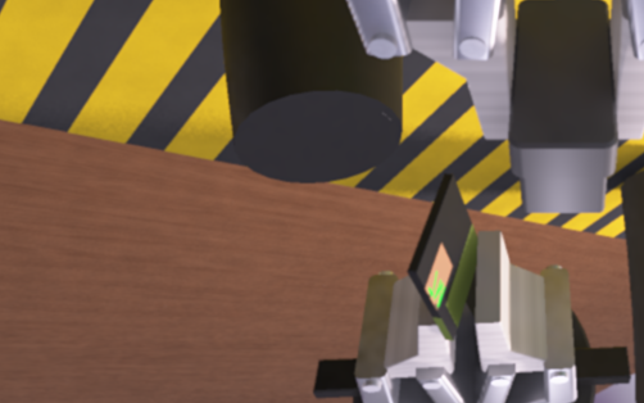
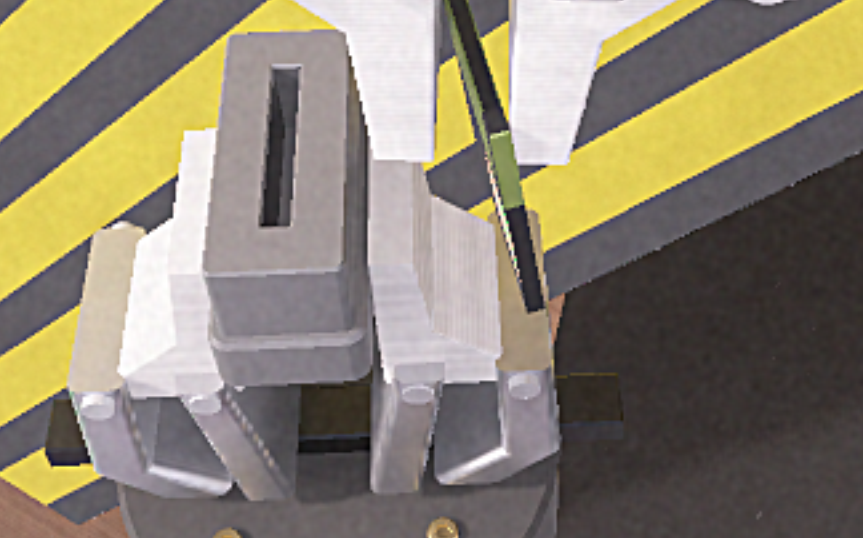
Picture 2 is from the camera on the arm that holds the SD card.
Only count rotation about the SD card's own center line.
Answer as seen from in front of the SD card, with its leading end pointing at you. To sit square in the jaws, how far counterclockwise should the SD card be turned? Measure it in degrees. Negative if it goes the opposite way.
15

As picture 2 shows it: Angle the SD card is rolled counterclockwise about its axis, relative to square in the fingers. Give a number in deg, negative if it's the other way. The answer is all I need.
15
